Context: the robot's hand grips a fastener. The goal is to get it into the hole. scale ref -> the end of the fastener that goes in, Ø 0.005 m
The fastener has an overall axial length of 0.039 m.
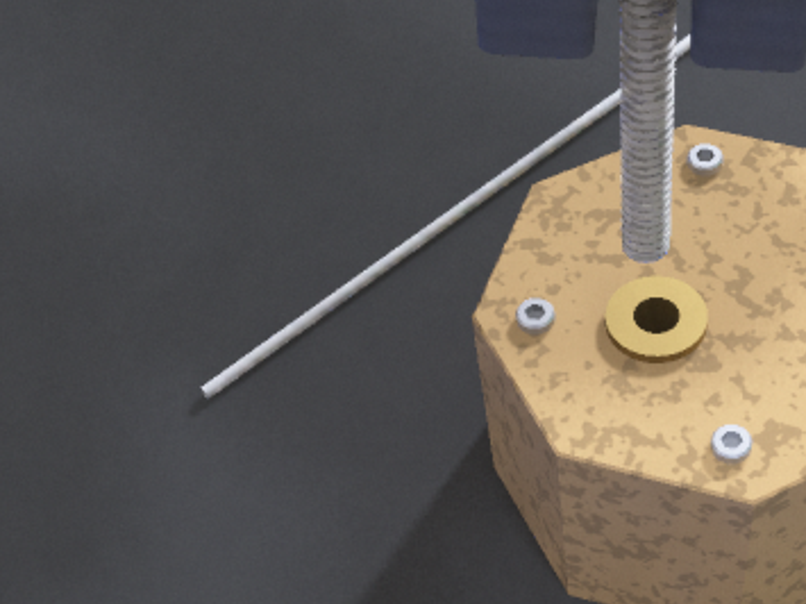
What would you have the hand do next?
Shift the fastener 1 mm right and 12 mm away from the camera. Then slide it straight in.
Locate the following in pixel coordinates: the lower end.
(645, 246)
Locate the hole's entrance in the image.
(656, 315)
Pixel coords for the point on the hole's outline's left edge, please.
(633, 315)
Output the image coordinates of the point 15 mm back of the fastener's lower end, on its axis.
(646, 137)
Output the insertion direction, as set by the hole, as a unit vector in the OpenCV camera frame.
[0.01, 0.55, 0.83]
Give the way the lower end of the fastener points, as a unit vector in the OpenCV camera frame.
[0.00, 0.56, 0.83]
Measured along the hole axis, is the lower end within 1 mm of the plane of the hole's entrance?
no
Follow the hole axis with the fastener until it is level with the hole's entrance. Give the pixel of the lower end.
(644, 397)
